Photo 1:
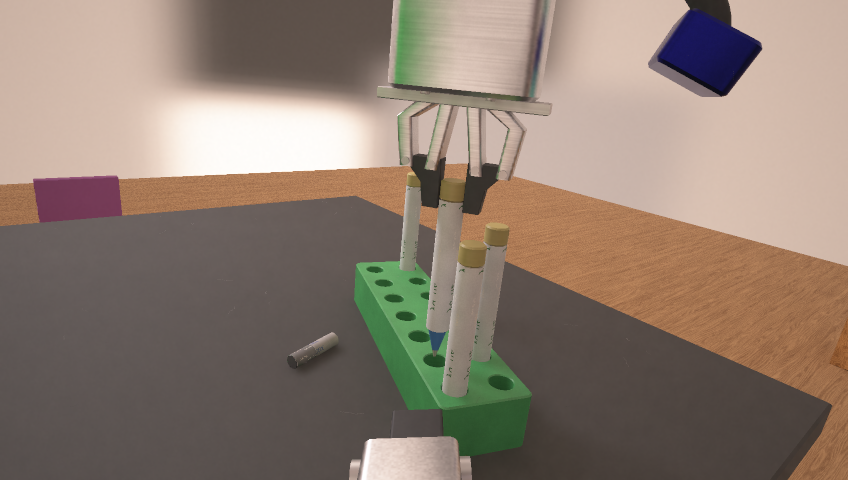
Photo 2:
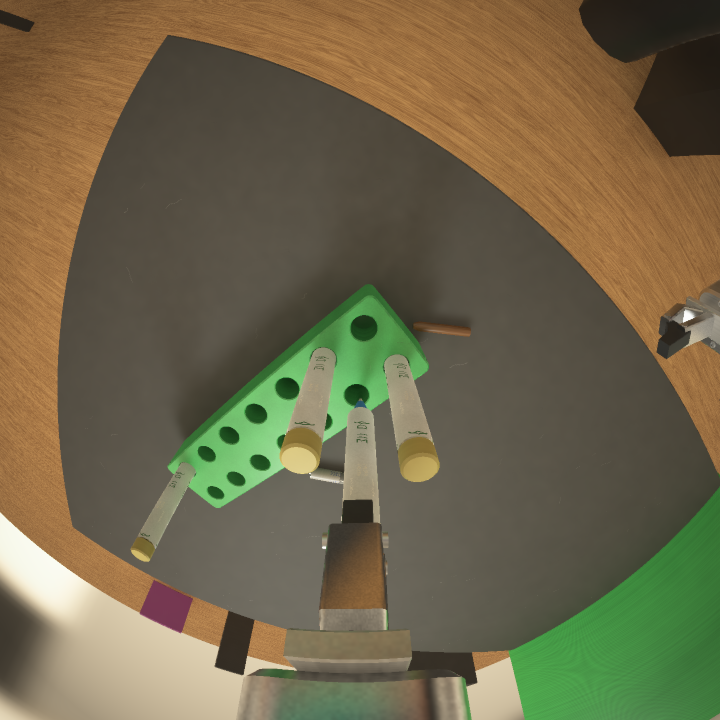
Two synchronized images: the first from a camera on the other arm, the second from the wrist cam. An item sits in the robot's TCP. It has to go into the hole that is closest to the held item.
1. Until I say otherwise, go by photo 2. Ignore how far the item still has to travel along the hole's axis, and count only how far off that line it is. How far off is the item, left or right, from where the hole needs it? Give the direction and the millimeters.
2.4 mm right
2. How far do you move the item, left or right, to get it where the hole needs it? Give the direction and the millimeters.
2.4 mm left
